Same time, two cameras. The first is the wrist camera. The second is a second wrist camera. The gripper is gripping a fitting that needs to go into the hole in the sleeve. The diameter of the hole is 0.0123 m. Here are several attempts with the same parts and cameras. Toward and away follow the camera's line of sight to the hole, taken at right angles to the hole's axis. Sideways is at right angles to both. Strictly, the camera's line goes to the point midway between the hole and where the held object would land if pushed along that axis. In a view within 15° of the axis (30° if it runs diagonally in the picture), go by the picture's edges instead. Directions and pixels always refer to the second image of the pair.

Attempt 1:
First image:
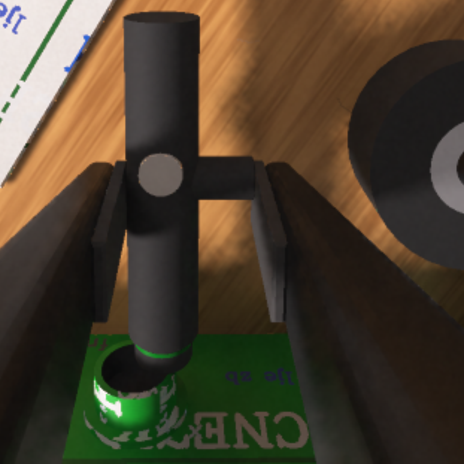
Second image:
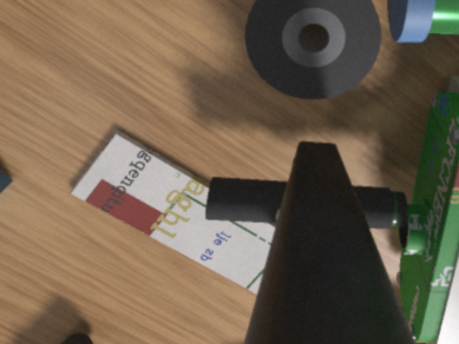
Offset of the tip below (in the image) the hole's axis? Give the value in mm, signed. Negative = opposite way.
-6
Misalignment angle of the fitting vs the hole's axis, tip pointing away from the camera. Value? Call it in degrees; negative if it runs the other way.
0
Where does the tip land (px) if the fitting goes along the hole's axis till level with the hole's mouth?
[403, 208]
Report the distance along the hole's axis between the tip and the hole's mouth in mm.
0 mm

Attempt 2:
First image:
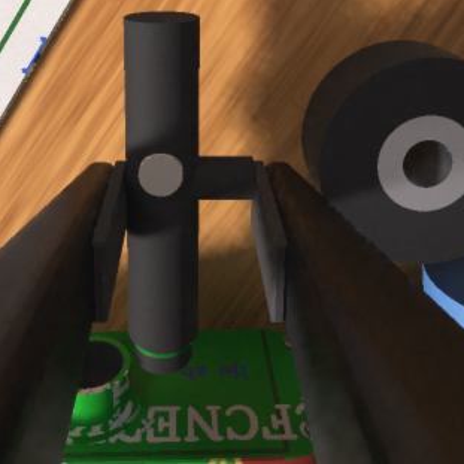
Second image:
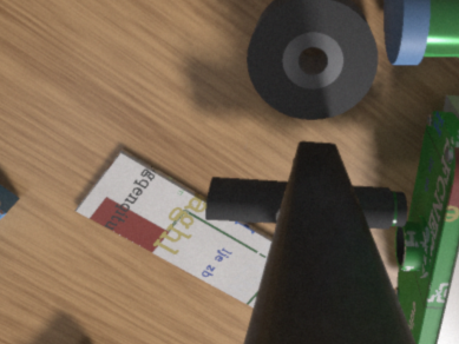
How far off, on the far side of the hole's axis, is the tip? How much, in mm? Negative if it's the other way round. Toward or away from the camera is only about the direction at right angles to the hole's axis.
-8
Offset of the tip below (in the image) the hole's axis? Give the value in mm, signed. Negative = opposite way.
-11
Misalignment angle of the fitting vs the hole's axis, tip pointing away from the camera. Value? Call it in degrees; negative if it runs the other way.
0
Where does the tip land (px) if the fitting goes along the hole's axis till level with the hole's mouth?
[405, 209]
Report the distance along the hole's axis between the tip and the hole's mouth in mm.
1 mm

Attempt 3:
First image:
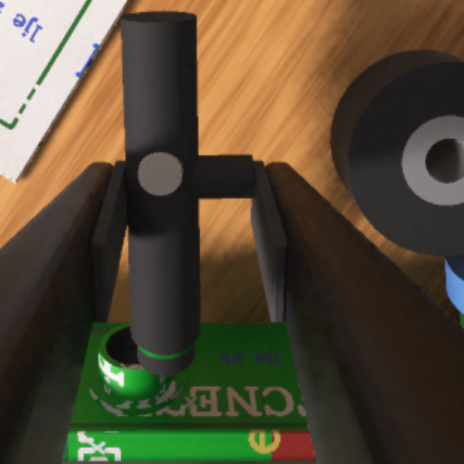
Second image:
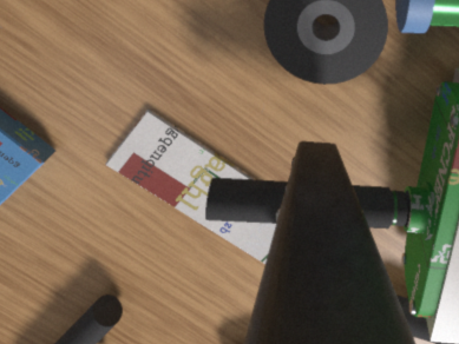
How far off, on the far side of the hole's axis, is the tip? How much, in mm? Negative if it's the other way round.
-10
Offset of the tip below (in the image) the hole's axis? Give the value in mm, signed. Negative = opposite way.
0
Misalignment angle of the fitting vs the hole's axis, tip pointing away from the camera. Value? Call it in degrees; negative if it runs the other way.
1
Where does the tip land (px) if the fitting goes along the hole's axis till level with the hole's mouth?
[413, 209]
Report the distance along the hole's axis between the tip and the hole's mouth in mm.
3 mm

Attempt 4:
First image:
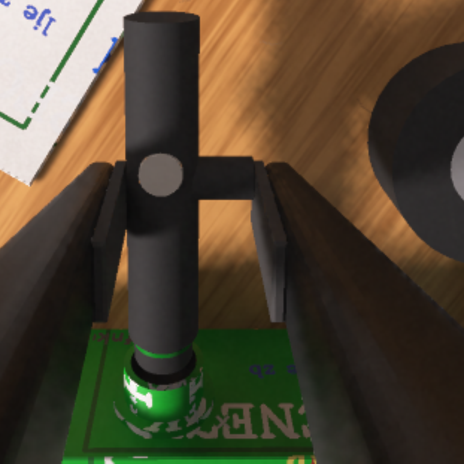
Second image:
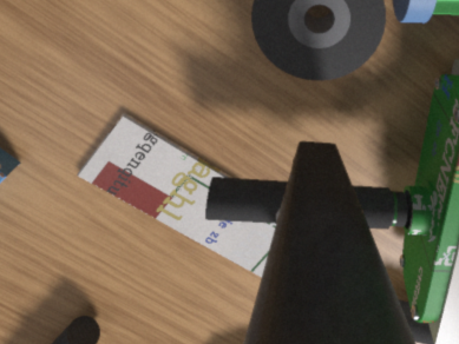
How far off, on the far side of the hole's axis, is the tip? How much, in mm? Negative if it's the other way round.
0
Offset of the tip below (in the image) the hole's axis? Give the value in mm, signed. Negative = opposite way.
0
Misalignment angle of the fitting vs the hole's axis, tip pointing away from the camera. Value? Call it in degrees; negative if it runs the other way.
0
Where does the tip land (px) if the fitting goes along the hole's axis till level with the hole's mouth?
[406, 209]
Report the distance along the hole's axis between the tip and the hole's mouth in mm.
1 mm

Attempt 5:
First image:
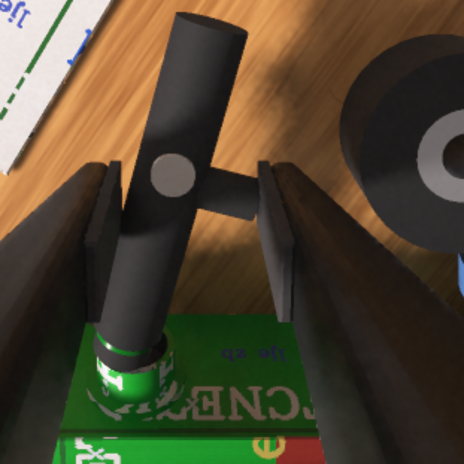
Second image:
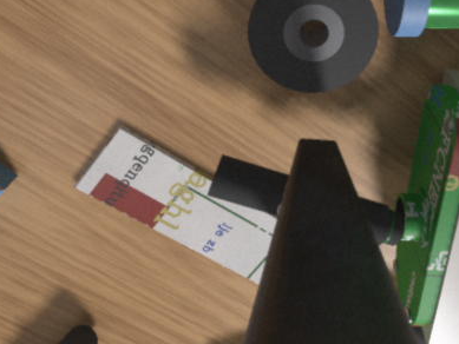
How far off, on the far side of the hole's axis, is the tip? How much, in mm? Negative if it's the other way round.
-1
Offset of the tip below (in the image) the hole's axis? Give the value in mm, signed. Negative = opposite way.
4
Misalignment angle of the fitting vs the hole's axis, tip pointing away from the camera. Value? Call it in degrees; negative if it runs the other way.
9
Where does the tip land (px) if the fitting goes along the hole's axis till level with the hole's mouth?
[400, 229]
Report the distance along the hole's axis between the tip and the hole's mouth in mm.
1 mm
